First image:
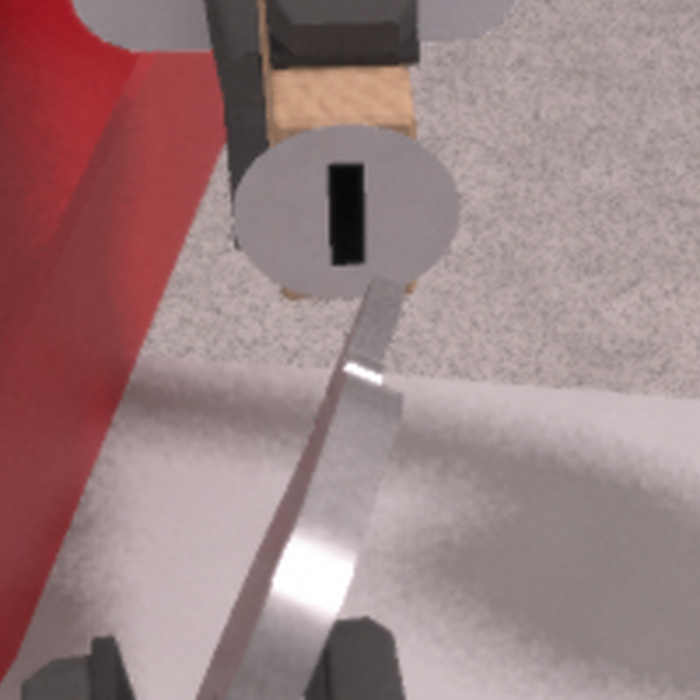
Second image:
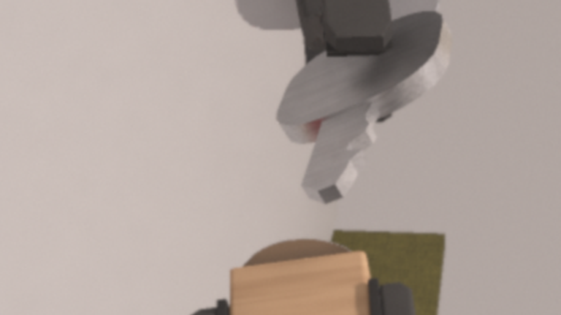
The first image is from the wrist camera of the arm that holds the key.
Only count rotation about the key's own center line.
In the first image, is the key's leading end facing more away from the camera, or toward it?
Away
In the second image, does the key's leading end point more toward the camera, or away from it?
Toward
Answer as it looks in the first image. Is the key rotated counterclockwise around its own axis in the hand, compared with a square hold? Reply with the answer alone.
No
